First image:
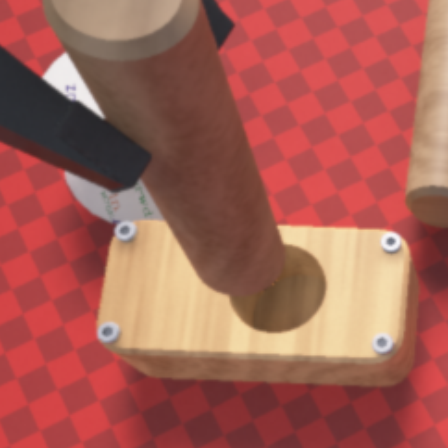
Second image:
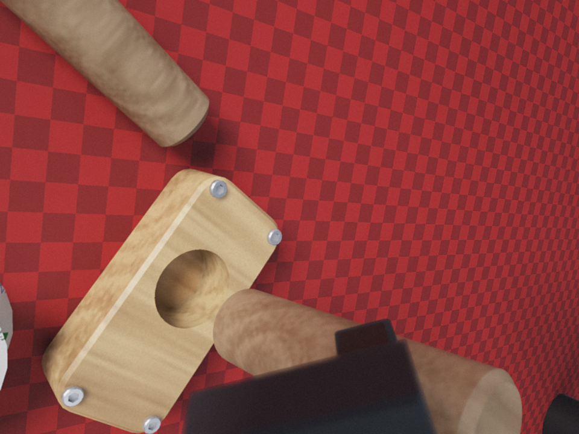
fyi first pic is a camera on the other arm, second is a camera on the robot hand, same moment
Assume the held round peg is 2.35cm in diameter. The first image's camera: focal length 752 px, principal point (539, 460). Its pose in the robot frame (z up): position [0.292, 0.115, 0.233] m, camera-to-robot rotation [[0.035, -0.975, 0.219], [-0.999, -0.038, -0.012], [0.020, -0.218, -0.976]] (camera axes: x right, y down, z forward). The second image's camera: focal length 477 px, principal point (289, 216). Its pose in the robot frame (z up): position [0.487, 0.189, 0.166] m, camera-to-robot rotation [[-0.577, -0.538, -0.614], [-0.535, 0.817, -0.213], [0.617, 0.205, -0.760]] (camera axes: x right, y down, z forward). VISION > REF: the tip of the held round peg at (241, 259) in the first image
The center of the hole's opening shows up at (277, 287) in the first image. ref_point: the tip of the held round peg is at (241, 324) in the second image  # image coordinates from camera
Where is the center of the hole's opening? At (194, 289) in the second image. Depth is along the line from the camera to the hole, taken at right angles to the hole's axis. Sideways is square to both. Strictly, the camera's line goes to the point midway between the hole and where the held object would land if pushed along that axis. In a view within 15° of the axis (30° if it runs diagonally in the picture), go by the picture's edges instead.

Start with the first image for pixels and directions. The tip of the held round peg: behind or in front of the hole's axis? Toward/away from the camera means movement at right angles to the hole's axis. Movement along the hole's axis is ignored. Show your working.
The first image: leading end at (241, 259), hole at (277, 287)
The second image: leading end at (241, 324), hole at (194, 289)
Let g be the gap along the axis, d the offset away from the first image's camera, and s the offset to the right in the first image
s ≈ -3.5 mm
In the first image it looks 10.8 mm out along the axis: 0.51 g + 0.86 d + 0.01 s = 10.8
In the second image it looks 18.6 mm out along the axis: 0.56 g - 0.62 d - 0.54 s = 18.6
Solving: g = 26.4 mm, d = -3.1 mm
Final answer: In front
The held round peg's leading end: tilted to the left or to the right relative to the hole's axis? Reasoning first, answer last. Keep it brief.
Leading end at (241, 259)
50 mm back along its center line: (182, 130)
If it were straight, that would be at (148, 139)
The difference has a component of 31.8 px to the right
At about 5.08 px/mm, that's 31.8 / 5.08 = 6.3 mm
Its rear end leans asin(6.3 / 50) = 7° that way, so its leading end points to the left
Final answer: Left
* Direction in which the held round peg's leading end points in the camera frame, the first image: [-0.14, 0.26, 0.95]
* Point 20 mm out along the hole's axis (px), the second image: (222, 309)
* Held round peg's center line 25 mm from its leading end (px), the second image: (293, 346)
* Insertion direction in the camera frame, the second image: [-0.62, -0.21, 0.76]
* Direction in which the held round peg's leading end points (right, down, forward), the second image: [-0.65, -0.08, 0.76]
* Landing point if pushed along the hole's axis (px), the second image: (201, 296)
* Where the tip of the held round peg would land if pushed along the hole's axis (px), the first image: (273, 301)
